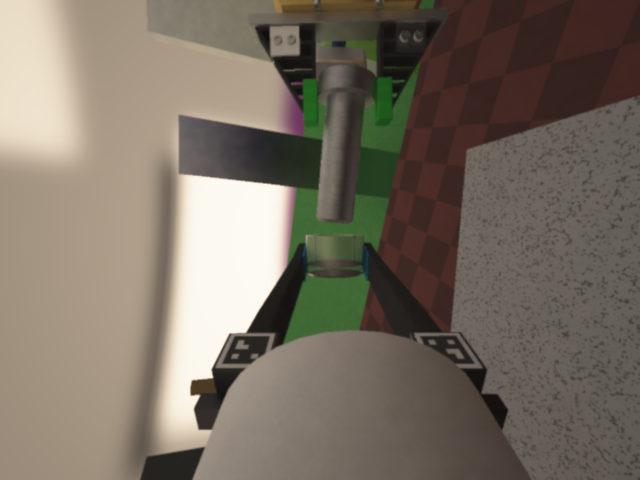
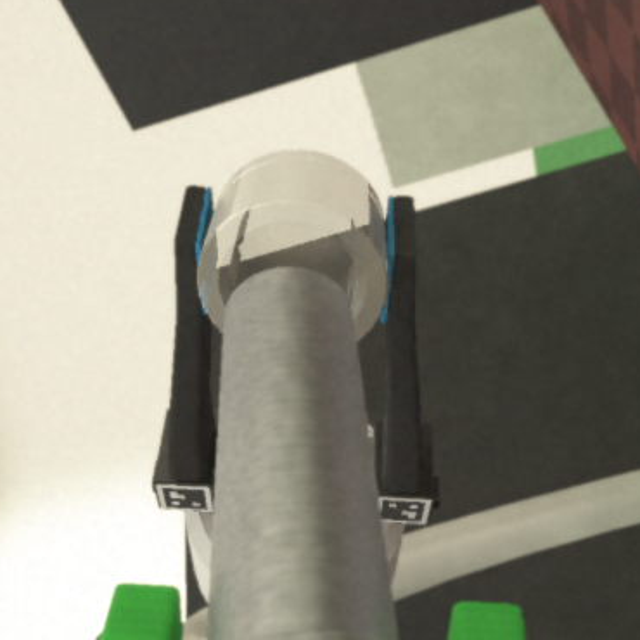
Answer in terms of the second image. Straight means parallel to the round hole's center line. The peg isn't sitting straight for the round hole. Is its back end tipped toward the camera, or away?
Away
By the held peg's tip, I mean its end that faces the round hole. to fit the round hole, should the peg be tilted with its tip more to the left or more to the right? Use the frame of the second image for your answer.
right
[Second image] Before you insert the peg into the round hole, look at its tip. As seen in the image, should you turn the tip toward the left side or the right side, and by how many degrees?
The right side, 6 degrees
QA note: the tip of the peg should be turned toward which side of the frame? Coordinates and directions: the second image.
Right
